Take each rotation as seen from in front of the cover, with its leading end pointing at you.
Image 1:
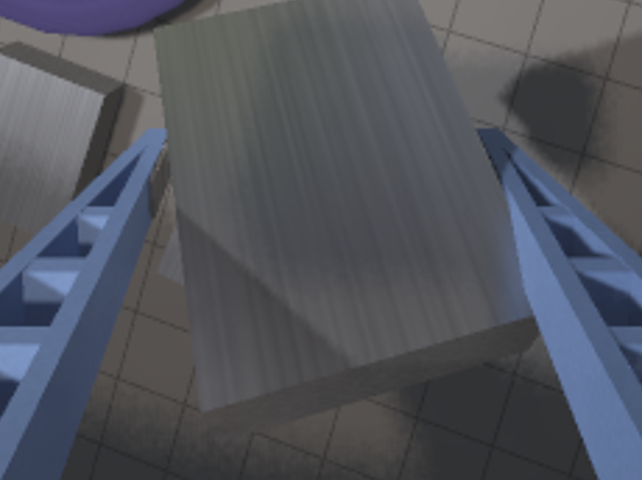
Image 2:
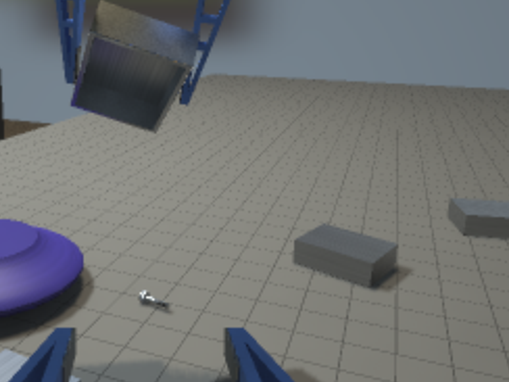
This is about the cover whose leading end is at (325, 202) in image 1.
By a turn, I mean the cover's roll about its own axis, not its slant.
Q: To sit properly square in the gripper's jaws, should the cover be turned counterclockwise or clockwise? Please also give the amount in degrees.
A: counterclockwise, 14°
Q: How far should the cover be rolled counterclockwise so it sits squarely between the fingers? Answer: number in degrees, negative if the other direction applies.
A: +14
